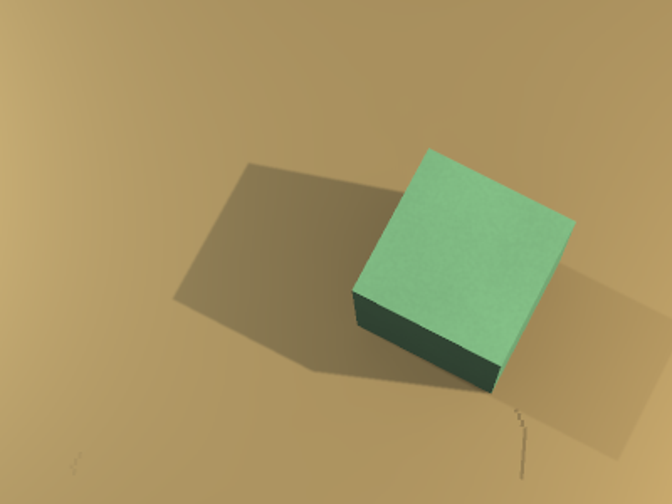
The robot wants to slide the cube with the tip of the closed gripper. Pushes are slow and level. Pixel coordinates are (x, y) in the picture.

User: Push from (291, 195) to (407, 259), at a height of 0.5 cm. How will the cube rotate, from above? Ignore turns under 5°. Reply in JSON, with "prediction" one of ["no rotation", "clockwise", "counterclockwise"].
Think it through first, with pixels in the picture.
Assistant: In the picture, it goes mostly right.
The center of mass is at (461, 276). Projected to the push's height, it's at (459, 288).
The push's line passes through the center of mass.
Pushing right, through the center of mass, slides it with almost no turn.
Answer: {"prediction": "no rotation"}
